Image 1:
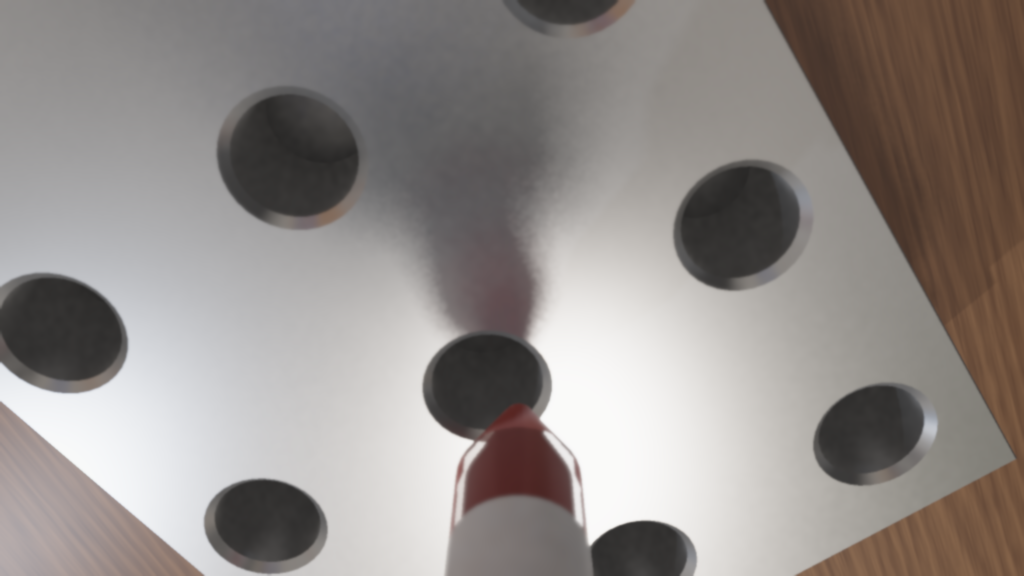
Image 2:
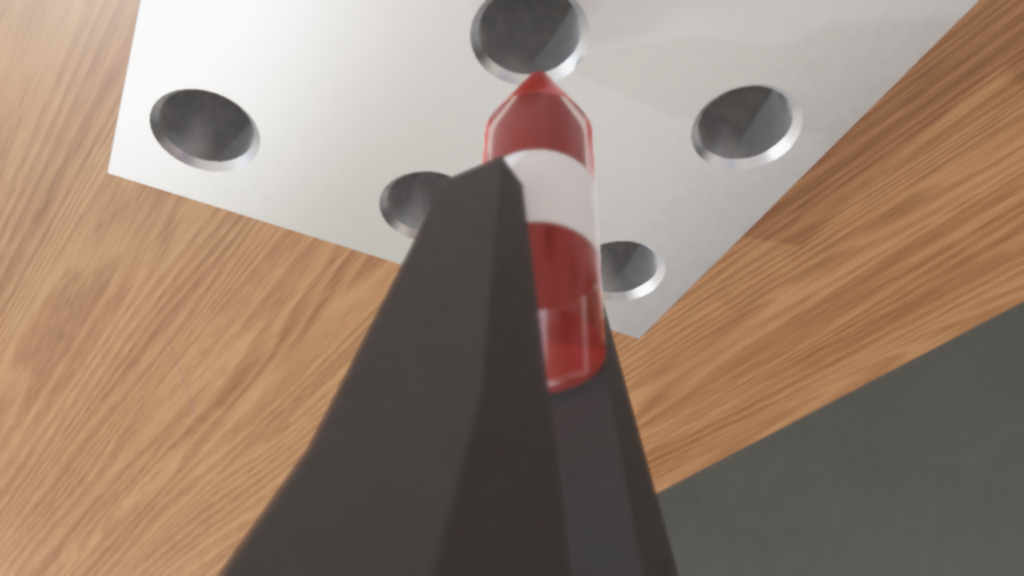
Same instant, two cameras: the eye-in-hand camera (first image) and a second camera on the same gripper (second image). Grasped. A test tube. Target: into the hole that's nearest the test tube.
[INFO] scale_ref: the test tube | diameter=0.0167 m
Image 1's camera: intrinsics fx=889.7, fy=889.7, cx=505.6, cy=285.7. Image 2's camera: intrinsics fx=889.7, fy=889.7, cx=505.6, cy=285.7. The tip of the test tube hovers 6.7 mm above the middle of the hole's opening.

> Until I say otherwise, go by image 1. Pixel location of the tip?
[518, 415]
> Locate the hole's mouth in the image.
[487, 388]
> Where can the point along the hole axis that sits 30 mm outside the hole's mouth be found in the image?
[494, 519]
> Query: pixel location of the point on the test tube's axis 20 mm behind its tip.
[518, 504]
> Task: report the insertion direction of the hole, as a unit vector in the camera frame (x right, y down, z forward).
[-0.05, -0.43, 0.90]
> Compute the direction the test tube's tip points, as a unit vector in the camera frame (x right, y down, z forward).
[0.01, -0.43, 0.90]
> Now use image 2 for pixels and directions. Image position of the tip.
[539, 82]
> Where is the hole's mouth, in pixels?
[529, 37]
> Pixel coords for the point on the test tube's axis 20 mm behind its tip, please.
[538, 158]
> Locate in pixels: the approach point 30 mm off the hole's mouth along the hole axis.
[532, 157]
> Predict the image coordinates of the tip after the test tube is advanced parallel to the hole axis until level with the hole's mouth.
[538, 58]
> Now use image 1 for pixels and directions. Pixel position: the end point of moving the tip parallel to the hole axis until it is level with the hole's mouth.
[516, 391]
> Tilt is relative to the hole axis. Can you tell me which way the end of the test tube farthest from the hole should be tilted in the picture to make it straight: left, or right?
Right
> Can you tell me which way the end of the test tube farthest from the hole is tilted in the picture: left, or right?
Left
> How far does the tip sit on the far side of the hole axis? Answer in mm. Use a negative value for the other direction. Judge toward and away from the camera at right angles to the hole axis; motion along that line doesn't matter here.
+1.0
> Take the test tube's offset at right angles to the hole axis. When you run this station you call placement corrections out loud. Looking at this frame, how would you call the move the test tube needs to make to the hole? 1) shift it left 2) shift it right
1
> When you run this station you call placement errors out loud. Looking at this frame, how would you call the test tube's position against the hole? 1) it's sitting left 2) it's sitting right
2
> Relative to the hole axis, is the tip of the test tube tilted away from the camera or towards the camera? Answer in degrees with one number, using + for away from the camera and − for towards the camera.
0
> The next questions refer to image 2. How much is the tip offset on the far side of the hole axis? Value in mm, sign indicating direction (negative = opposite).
+4.2
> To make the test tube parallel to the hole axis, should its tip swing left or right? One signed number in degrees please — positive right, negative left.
-1
